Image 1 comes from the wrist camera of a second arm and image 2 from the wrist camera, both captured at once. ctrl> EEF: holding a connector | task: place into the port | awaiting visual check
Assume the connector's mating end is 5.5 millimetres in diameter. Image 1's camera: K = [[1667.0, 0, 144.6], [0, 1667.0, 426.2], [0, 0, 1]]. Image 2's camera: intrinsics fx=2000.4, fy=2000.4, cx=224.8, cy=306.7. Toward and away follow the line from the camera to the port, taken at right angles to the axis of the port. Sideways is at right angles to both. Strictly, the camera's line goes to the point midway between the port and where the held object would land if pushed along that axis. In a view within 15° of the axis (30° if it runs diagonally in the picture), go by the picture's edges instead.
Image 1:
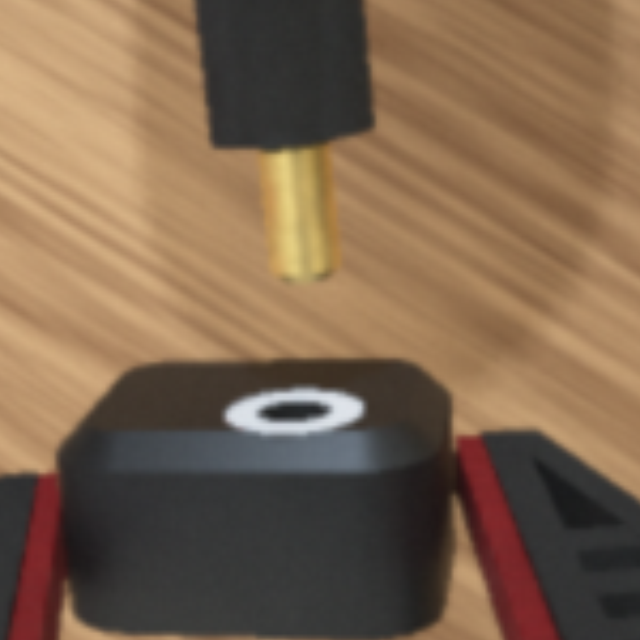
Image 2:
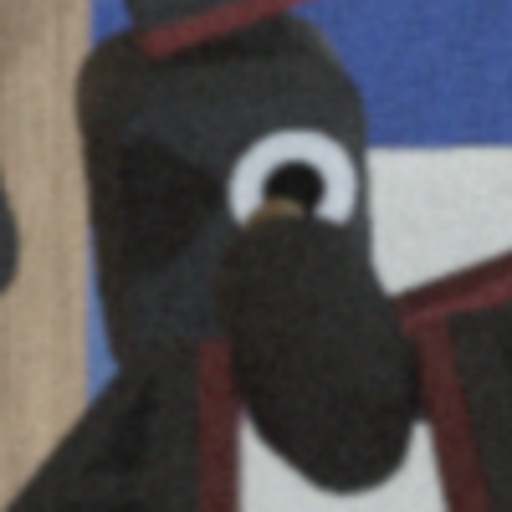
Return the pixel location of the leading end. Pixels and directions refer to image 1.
(307, 277)

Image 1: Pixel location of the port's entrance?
(294, 411)

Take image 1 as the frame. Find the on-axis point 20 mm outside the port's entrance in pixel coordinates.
(279, 153)

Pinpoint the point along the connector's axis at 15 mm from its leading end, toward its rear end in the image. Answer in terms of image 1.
(287, 81)

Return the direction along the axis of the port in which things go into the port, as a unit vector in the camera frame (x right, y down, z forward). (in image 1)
[0.08, 0.95, 0.30]

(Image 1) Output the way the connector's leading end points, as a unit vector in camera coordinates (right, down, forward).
[0.13, 0.95, 0.29]

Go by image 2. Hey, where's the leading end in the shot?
(272, 226)

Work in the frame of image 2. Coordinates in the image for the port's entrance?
(293, 190)

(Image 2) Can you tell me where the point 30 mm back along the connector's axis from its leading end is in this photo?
(340, 412)

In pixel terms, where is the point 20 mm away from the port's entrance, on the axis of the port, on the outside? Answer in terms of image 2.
(335, 283)

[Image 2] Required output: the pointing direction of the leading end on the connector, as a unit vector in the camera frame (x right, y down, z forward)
[-0.13, -0.45, 0.88]

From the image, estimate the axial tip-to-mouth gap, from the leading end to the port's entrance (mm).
9.8 mm

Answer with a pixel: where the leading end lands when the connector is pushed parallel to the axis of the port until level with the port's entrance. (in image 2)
(255, 183)

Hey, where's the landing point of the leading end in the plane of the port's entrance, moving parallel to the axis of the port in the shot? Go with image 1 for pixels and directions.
(313, 399)

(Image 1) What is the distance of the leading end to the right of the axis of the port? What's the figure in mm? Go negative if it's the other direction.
+1.5

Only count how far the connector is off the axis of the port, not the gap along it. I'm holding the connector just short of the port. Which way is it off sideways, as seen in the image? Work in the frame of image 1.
Right.

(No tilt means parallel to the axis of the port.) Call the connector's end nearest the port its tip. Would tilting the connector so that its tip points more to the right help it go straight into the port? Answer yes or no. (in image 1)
no

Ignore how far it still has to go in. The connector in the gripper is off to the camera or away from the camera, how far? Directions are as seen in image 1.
Away from the camera, 3.0 mm.

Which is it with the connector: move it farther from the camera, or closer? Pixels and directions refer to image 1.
Move it closer to the camera, 3.0 mm.

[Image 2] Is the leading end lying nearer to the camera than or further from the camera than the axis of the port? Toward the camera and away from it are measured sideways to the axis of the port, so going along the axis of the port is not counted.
Nearer

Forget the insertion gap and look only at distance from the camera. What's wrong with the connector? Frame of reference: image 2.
Too close to the camera.
